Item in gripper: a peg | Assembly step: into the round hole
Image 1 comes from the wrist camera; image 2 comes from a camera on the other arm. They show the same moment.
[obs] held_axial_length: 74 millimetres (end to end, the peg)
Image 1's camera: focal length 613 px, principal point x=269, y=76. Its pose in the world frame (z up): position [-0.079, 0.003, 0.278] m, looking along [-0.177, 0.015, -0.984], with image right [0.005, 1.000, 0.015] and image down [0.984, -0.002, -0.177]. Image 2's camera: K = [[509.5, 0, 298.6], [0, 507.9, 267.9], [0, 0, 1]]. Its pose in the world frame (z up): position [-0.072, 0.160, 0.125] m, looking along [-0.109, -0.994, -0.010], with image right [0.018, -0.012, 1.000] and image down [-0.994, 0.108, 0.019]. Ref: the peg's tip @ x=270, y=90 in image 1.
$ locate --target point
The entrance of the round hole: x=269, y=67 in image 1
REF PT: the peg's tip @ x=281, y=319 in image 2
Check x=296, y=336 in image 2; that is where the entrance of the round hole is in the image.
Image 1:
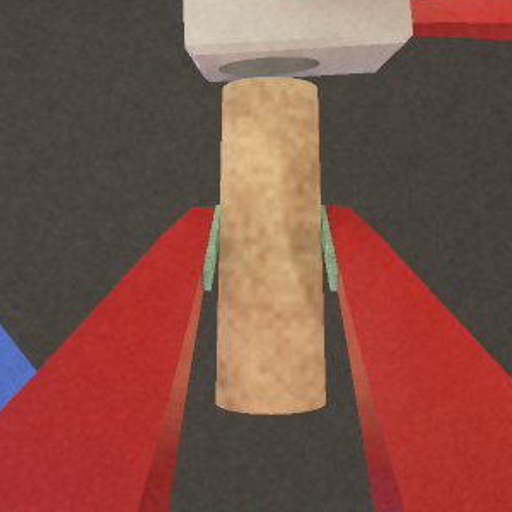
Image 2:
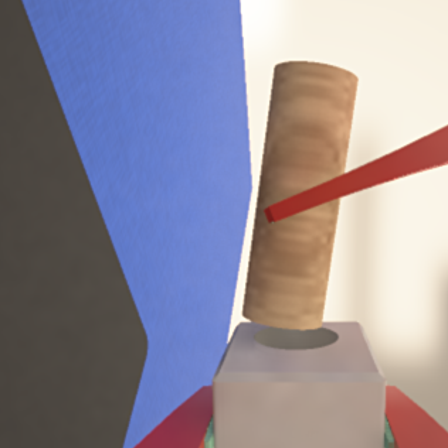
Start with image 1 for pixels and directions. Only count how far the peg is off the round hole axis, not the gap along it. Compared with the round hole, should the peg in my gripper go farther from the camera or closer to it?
It should go closer to the camera.
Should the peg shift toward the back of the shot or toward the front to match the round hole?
Toward the front
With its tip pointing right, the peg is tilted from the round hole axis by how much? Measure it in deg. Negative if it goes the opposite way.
3.3
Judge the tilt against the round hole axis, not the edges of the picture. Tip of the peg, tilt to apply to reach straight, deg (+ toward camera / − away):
8.1°
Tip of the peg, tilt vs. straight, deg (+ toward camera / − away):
-8.1°
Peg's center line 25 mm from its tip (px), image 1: x=270, y=186
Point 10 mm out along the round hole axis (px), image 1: x=271, y=105
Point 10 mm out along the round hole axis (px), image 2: x=296, y=304
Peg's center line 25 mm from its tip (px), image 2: x=293, y=238
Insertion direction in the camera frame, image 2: [0.00, 0.99, 0.16]
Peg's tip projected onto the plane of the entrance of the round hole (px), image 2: x=282, y=336
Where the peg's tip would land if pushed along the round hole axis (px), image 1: x=268, y=69
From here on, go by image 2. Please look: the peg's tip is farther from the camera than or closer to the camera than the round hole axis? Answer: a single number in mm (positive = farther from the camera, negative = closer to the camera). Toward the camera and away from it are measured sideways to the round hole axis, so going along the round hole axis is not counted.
0
